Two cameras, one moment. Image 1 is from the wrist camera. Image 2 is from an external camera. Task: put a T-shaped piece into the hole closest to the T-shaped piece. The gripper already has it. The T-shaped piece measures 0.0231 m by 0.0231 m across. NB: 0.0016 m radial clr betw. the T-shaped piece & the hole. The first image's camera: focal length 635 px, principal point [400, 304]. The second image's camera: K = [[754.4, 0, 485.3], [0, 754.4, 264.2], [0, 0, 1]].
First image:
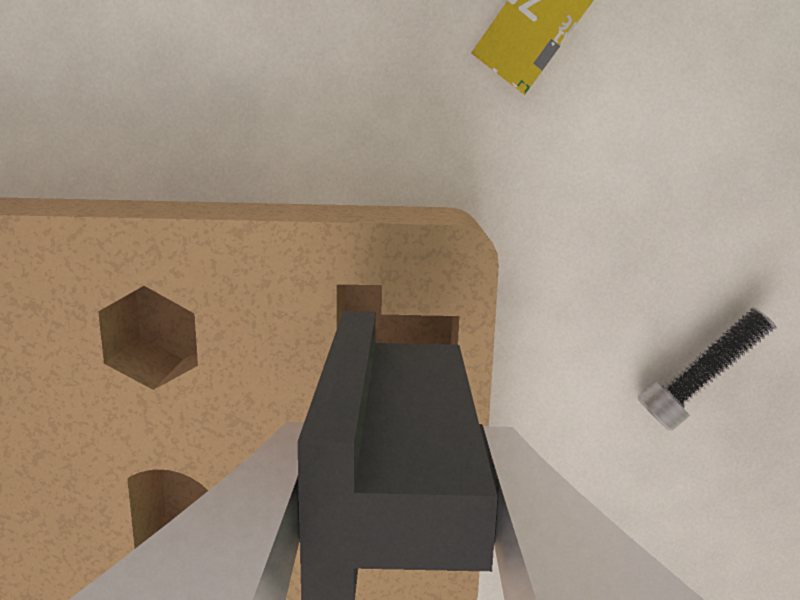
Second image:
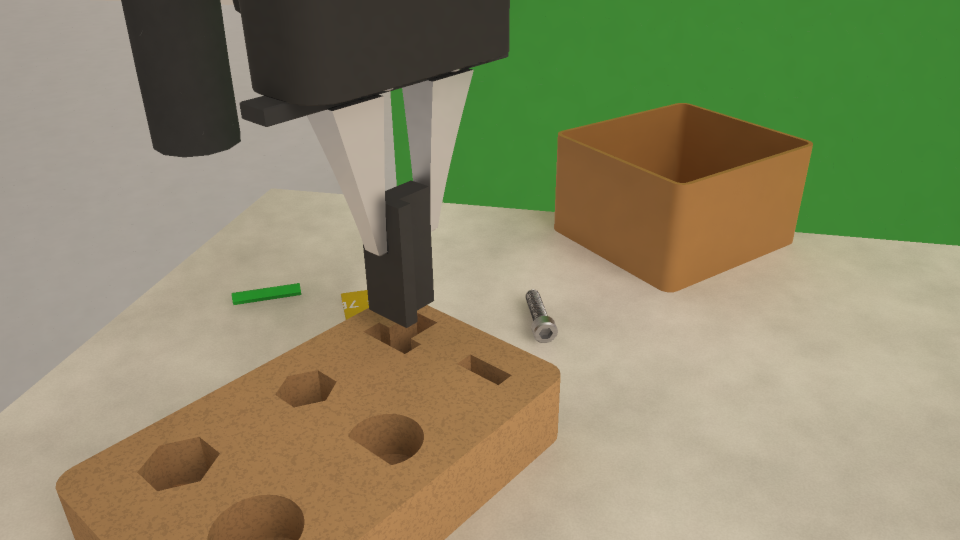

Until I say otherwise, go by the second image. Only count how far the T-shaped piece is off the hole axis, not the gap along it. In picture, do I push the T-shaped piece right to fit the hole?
No
